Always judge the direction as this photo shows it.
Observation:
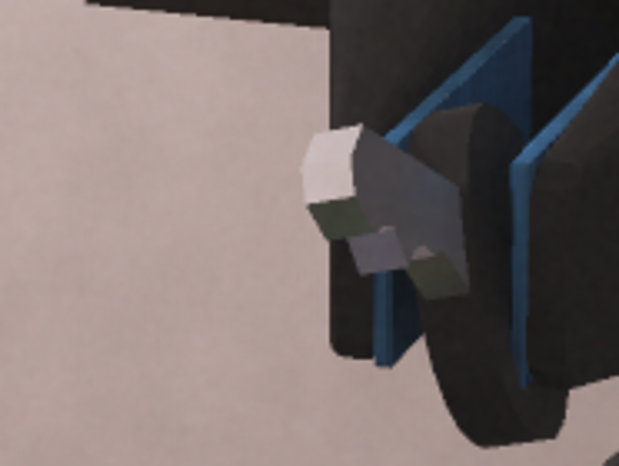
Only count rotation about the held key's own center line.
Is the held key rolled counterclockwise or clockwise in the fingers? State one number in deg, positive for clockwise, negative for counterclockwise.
-17
